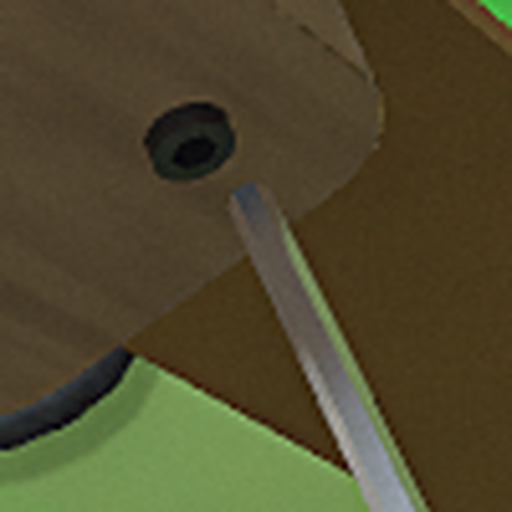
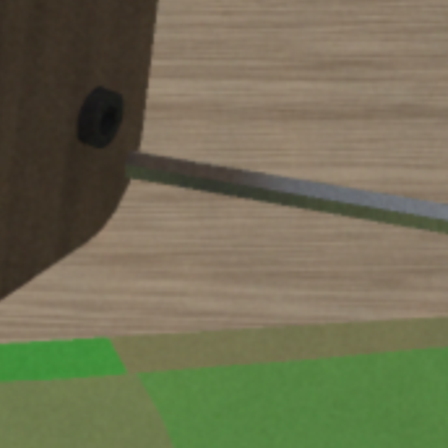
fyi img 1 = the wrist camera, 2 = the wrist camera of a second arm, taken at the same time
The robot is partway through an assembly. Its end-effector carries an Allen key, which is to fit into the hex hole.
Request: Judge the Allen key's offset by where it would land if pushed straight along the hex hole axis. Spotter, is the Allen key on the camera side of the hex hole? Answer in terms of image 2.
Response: No
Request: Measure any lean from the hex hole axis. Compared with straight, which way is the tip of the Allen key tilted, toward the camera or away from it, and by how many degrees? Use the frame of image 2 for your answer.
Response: Toward the camera, 1.6°
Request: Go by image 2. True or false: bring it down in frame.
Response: False
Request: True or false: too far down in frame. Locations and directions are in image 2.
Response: True
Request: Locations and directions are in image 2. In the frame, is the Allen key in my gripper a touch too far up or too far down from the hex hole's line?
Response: down
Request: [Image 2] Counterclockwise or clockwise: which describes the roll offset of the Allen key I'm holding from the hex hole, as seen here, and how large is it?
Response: Counterclockwise, 9.8°.
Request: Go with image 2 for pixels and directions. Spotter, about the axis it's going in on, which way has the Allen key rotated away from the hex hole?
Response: Counterclockwise
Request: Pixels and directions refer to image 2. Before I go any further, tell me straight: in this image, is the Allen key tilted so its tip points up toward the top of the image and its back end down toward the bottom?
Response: No
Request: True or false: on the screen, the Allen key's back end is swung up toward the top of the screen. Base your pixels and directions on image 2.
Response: True
